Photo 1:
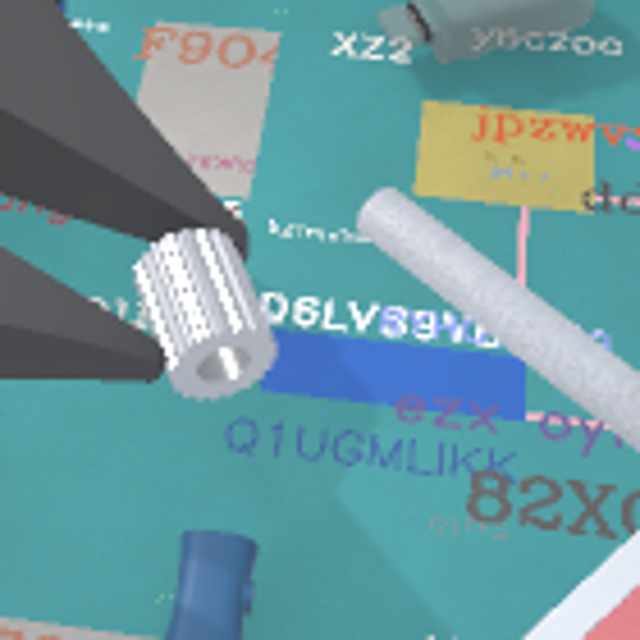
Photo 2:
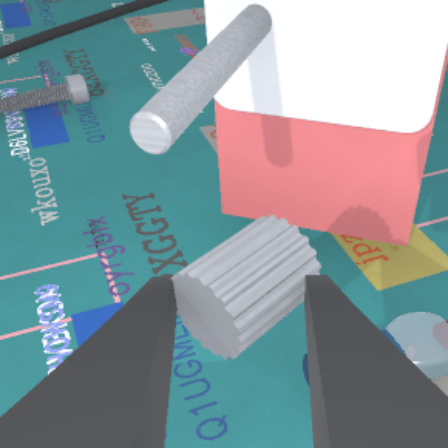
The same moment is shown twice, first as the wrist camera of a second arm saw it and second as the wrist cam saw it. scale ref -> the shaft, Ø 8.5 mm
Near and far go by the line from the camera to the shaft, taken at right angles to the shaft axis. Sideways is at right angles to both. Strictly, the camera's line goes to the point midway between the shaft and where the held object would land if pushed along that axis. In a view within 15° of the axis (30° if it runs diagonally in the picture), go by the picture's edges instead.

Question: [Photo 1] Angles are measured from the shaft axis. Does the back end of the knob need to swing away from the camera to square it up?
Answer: No

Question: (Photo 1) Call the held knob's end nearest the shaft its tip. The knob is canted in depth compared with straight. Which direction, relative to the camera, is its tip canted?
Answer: Toward the camera

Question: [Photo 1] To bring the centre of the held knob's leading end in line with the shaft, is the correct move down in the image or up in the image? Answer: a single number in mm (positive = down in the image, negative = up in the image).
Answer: -33.6

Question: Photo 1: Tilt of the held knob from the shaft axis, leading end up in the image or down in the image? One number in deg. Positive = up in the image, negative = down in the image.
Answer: -21

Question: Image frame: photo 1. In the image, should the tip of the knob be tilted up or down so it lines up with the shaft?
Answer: up
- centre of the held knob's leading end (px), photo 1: x=223, y=365
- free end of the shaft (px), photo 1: x=373, y=207
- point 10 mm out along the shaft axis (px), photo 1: x=328, y=172
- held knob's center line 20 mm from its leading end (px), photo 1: x=188, y=272
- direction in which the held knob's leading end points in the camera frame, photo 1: [0.28, 0.75, -0.60]
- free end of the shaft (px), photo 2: x=148, y=135
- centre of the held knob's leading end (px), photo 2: x=284, y=256
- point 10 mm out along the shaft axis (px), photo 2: x=123, y=162
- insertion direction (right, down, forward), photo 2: [0.30, -0.66, 0.68]
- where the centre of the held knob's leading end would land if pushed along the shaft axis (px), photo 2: x=290, y=244
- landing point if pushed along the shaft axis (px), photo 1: x=240, y=379
